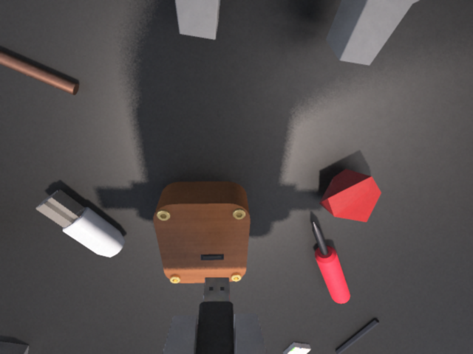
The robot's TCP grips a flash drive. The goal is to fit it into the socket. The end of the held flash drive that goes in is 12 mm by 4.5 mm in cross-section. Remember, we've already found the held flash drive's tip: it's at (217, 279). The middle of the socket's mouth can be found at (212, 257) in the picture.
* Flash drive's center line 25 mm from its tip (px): (215, 337)
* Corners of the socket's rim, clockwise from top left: (200, 254), (224, 253), (224, 259), (200, 260)
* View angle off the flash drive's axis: 64°
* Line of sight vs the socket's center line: 51°

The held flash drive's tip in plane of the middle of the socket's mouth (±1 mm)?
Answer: No
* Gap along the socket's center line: 10.5 mm
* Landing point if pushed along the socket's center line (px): (217, 261)

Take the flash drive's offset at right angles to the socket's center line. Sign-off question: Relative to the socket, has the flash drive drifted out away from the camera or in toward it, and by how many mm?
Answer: Out away from the camera, 3.6 mm

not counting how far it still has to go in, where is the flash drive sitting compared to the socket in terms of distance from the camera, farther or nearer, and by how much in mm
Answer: farther, 3.6 mm

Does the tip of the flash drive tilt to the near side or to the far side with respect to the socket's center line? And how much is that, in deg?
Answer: Near side, 8°

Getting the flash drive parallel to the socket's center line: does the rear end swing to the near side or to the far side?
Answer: Near side

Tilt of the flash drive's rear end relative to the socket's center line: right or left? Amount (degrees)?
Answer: Left, 1°
